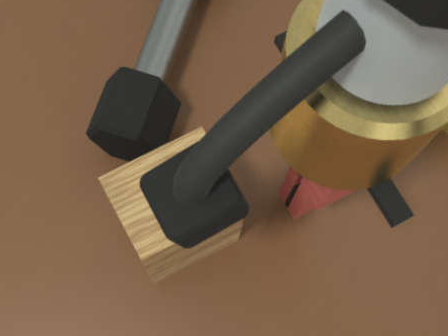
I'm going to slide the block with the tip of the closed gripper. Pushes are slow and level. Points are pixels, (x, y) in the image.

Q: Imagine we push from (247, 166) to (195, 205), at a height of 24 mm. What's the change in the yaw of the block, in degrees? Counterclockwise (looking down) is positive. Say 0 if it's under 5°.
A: 0
